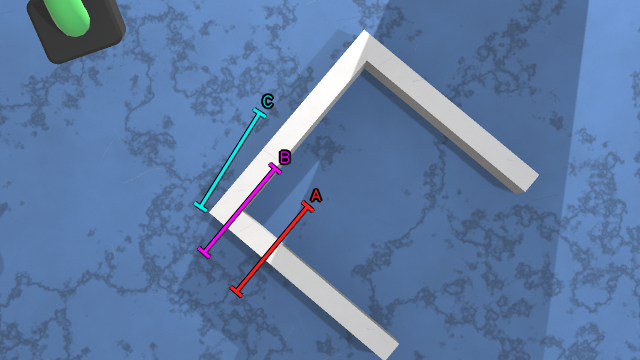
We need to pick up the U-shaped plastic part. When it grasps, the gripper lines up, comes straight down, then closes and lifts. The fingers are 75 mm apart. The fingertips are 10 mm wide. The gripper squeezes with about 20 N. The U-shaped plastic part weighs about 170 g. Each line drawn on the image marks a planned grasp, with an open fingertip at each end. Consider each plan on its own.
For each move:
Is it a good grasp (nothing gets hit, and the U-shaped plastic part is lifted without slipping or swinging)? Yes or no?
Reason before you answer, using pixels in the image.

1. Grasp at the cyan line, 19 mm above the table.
Open fingertips: (200, 207) and (259, 113)
Way in: clear.
Between the pads: nothing. They close 3 mm to the side of it.
Answer: No

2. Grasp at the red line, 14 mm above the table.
Open fingertips: (236, 291) and (307, 206)
Way in: clear.
The fingers overlap it by 15 mm from their tips.
Width at the pads: 14 mm
Once gripped, the pads press on it head-on.
Weight: about 170 g
Center of mass: (349, 175), 73 mm horizontally from the middle of where it's gripped
The pads can hold that.
Answer: Yes
